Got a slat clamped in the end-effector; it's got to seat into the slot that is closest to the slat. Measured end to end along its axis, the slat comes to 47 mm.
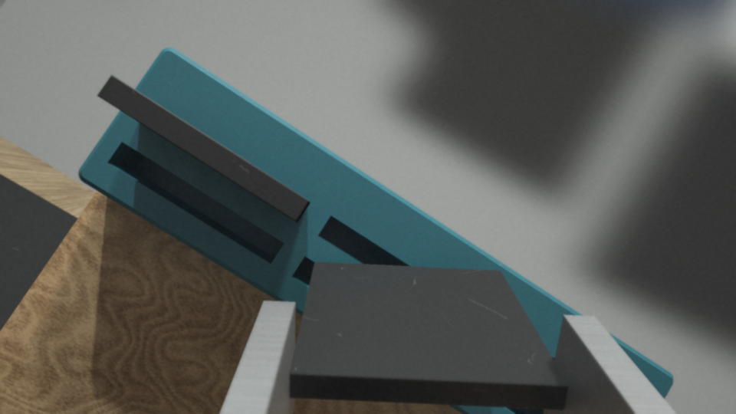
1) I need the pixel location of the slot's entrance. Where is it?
[399, 273]

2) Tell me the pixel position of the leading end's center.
[407, 275]

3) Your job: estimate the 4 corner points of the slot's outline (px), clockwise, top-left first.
[330, 215], [478, 309], [466, 329], [317, 235]

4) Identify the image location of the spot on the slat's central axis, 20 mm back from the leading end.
[414, 313]

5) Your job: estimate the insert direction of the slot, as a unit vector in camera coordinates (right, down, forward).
[-0.13, 0.02, 0.99]

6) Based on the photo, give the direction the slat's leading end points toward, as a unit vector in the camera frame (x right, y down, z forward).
[0.00, -0.31, 0.95]

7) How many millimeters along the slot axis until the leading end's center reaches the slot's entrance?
Hard to tell when looking along the axis: about 0 to 15 mm. A look from the side would help.

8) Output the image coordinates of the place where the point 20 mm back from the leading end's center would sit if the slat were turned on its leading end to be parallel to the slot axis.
[425, 285]

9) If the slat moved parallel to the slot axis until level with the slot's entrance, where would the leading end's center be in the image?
[400, 271]

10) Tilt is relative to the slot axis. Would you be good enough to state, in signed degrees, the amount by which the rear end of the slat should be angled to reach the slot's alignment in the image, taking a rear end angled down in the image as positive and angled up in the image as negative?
-19°

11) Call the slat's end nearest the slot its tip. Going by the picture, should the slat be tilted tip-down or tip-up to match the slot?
tip-down

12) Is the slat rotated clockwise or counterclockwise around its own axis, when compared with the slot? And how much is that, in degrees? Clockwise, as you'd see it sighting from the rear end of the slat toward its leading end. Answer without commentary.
counterclockwise, 31 degrees

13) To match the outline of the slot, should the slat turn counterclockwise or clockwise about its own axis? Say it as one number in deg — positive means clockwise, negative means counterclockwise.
31

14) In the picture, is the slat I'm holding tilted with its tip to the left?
No

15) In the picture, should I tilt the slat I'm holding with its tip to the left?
Yes

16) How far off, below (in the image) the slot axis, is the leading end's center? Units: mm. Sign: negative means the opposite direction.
-0.5
